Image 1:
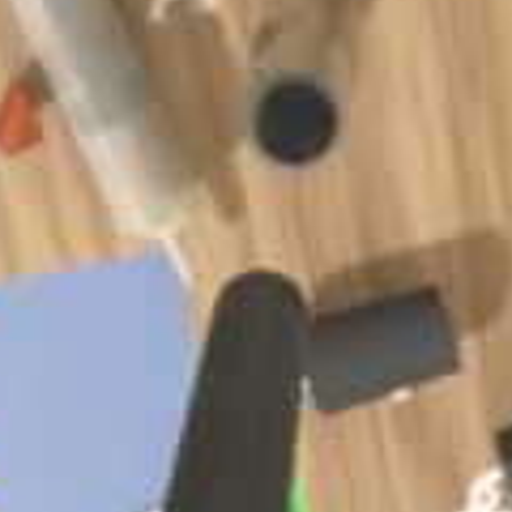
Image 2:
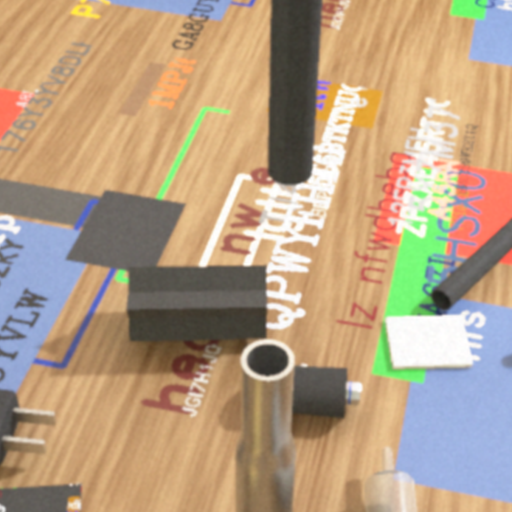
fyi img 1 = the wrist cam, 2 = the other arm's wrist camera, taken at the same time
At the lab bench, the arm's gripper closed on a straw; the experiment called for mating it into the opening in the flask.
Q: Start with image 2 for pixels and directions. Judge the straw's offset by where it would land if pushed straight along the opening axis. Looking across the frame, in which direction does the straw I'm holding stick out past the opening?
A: To the right.
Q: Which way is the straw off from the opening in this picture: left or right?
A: right
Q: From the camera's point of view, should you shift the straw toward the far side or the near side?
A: The near side
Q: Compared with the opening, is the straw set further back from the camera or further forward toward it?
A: Further back
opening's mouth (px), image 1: [294, 123]
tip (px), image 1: [261, 316]
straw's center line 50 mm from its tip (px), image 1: [227, 506]
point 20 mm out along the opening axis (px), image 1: [288, 158]
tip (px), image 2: [290, 171]
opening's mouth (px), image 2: [267, 359]
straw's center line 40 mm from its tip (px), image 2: [295, 25]
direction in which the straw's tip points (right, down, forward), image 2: [-0.06, 0.75, 0.66]
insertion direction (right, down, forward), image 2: [-0.06, 0.75, 0.65]
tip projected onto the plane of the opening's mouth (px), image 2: [283, 342]
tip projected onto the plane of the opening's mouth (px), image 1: [285, 176]
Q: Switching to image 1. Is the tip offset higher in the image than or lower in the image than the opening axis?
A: lower
